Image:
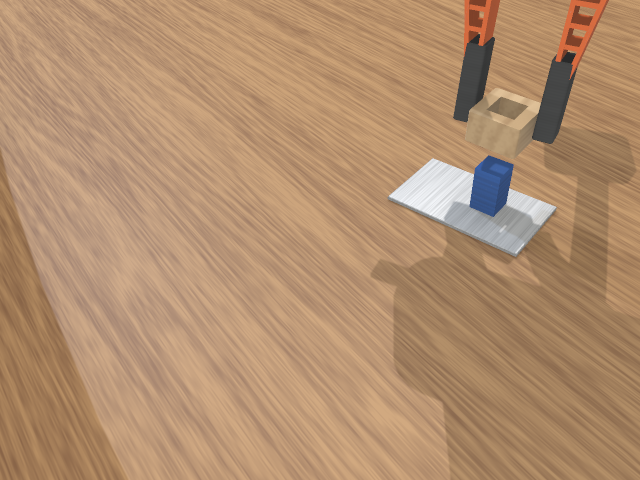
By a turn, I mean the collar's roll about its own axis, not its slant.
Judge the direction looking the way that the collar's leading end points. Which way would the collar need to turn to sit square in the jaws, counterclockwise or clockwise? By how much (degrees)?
10° counterclockwise
